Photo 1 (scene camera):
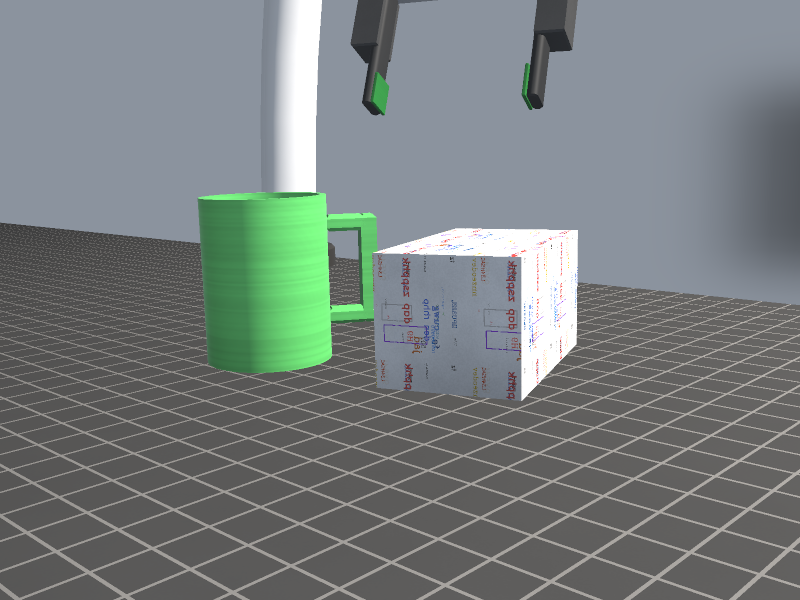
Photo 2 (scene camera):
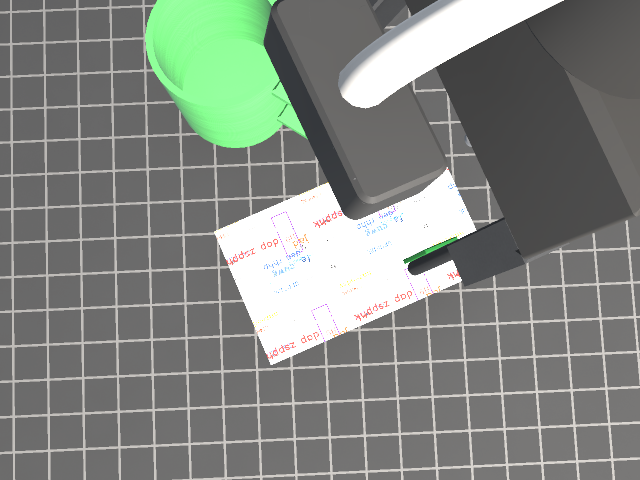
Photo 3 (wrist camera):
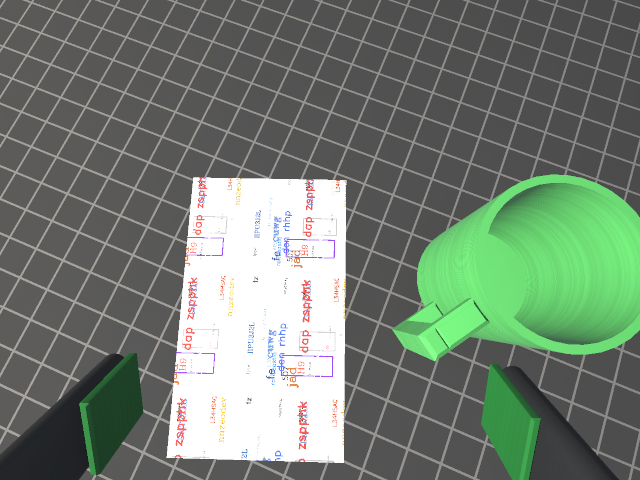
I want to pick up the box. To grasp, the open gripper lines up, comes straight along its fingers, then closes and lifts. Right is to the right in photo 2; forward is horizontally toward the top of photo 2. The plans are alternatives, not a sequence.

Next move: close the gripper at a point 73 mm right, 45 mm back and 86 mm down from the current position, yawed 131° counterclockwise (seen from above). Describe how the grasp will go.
It slips out as the fingers close.

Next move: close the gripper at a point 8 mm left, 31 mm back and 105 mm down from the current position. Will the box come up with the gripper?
Yes

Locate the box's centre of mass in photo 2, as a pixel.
(350, 254)

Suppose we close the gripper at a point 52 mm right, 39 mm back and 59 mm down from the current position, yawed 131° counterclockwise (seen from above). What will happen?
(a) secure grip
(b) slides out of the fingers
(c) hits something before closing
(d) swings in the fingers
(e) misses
e

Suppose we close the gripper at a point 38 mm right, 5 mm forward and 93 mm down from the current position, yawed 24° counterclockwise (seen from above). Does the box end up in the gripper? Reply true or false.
false

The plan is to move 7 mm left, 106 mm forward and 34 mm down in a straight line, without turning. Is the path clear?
Yes.

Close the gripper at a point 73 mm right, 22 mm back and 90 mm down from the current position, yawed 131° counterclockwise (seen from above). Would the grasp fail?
Yes.

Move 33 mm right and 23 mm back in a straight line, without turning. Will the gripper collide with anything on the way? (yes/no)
no

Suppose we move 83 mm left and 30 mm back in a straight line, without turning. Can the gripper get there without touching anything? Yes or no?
Yes

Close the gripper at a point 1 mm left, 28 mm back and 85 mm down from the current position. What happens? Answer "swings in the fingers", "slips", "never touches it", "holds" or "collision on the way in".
holds

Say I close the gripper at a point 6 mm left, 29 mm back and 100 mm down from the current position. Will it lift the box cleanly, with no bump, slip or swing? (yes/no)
yes

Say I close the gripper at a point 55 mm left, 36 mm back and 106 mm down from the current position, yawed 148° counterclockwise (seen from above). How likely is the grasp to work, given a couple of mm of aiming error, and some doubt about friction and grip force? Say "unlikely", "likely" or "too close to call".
unlikely

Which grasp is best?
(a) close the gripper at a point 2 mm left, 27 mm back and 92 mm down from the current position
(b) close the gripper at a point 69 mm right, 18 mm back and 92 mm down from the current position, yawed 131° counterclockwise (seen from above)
(a)
